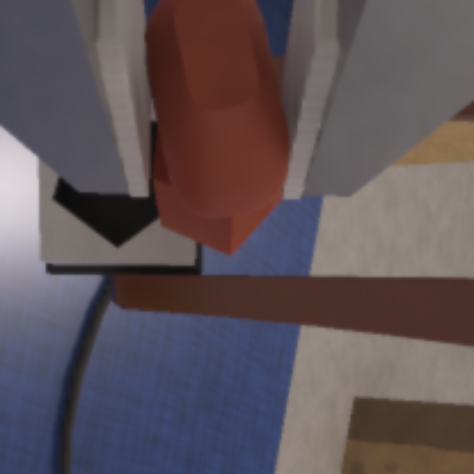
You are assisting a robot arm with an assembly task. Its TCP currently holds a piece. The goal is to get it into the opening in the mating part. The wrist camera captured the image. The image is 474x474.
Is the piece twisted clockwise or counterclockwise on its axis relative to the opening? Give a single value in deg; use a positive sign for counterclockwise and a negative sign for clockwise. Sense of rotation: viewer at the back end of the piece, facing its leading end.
13
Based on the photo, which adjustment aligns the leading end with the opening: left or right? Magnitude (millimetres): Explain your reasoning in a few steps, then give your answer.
Leading end at (217, 196), opening at (117, 178)
Gap along the axis ≈ 2.0 mm
Pushed straight in, it lands at (216, 197)
Its miss has a component of 99.4 px right
Scale that way ≈ 7.04 px/mm
Offset = 99.4 / 7.04 = 14.1 mm
Final answer: 14.1 mm left
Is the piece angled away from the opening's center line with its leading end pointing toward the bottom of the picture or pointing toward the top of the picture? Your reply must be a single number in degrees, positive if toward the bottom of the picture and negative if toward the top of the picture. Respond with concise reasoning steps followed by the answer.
Leading end at (217, 196)
30 mm back along its center line: (216, 105)
If it were straight, that would be at (227, 173)
The difference has a component of 69.3 px toward the top of the picture
At about 9.26 px/mm, that's 69.3 / 9.26 = 7.5 mm
Its back end leans asin(7.5 / 30) = 14° that way, so its leading end points toward the bottom of the picture
Final answer: 14
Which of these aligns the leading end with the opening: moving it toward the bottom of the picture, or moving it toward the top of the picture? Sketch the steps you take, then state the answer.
Leading end at (217, 196), opening at (117, 178)
Gap along the axis ≈ 2.0 mm
Pushed straight in, it lands at (216, 197)
Its miss has a component of 18.9 px toward the bottom of the picture
Scale that way ≈ 7.3 px/mm
Offset = 18.9 / 7.3 = 2.6 mm
Final answer: Up
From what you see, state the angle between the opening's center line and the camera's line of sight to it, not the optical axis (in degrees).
6
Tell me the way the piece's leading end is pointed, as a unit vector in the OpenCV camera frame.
[0.01, 0.06, 1.00]
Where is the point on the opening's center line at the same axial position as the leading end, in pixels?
(116, 176)
